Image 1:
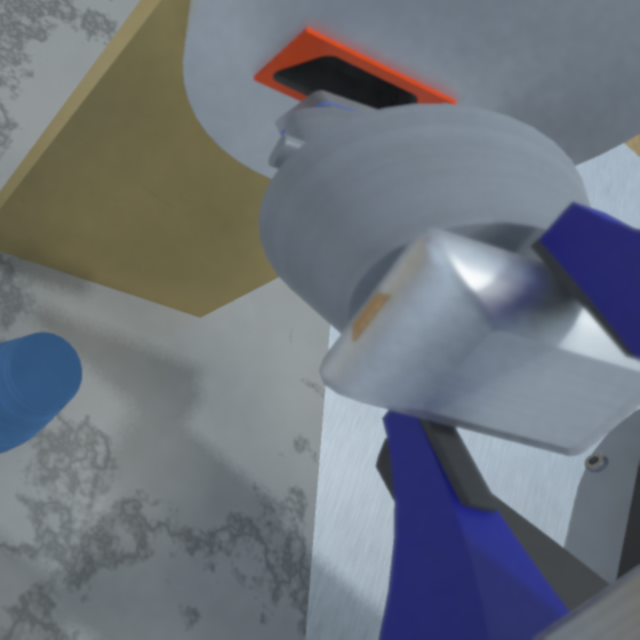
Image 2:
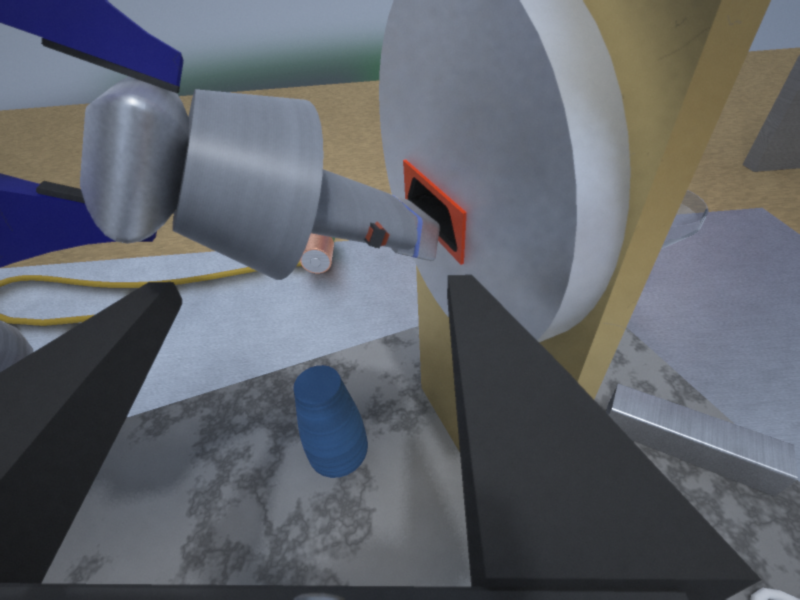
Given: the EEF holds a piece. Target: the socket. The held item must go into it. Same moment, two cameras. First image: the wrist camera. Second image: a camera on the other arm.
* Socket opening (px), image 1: (354, 92)
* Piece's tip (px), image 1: (349, 124)
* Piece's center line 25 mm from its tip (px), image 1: (390, 182)
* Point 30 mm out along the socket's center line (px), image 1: (351, 215)
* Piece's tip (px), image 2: (417, 226)
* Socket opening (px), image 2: (430, 209)
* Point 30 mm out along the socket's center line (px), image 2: (337, 235)
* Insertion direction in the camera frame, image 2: [0.91, -0.31, 0.26]
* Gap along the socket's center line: 5 mm
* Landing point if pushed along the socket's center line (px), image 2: (433, 221)
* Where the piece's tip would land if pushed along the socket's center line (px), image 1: (350, 104)

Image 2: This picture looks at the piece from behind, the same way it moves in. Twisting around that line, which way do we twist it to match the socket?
Clockwise.

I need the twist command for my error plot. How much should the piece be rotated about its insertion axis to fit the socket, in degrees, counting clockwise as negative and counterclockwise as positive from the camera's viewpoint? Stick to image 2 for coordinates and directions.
-7°

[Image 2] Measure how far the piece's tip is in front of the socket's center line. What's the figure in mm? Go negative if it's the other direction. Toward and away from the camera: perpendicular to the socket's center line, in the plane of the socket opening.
0

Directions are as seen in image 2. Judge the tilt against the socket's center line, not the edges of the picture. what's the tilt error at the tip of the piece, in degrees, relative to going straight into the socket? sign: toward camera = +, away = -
-15°

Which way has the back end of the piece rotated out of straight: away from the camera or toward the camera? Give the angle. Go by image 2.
Toward the camera, 15°

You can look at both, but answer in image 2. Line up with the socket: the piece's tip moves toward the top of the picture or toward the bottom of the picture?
Up

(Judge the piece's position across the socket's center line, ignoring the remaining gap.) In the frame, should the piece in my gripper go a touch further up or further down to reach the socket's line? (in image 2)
up

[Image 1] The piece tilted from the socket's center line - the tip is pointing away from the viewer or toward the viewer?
Away

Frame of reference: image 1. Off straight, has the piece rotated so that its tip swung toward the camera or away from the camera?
Away from the camera
